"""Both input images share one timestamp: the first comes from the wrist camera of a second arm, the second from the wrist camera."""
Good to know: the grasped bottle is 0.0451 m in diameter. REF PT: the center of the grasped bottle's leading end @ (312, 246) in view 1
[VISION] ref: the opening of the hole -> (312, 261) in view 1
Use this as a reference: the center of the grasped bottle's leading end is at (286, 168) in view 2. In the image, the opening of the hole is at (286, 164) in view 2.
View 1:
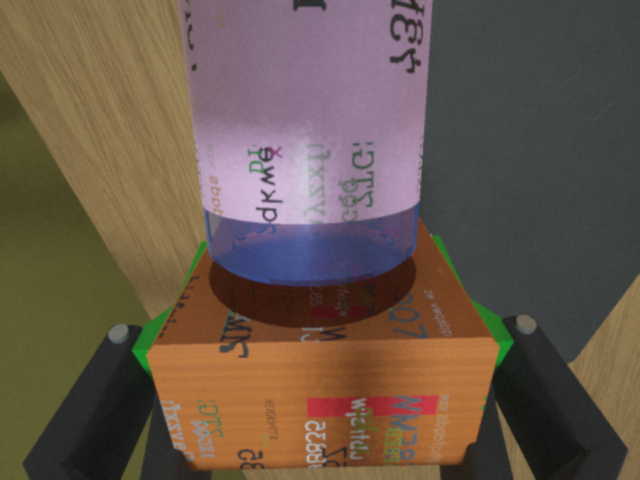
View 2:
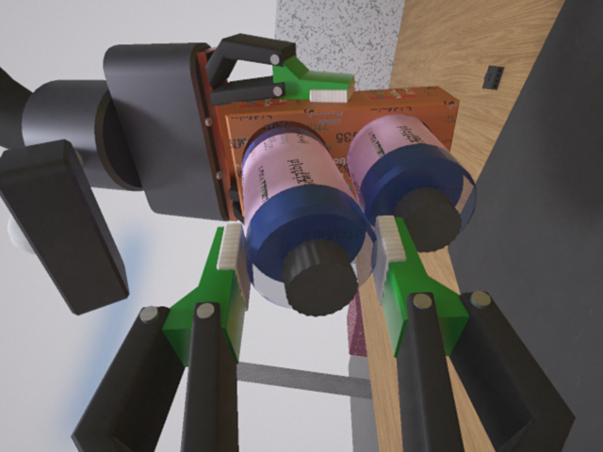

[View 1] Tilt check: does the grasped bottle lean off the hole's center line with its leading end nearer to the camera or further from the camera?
nearer

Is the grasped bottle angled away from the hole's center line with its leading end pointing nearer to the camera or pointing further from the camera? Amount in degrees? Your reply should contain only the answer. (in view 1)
nearer, 8°

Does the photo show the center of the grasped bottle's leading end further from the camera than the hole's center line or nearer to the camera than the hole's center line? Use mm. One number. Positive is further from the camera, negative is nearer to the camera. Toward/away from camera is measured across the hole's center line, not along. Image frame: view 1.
-0.2
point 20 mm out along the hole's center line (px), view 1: (309, 177)
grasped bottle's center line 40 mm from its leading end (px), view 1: (307, 49)
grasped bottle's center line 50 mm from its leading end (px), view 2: (301, 220)
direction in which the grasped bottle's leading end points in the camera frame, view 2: [-0.16, -0.55, 0.82]
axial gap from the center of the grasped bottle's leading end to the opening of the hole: 4.1 mm
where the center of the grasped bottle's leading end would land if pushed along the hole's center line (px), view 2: (286, 165)
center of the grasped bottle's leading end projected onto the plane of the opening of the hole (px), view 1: (313, 262)
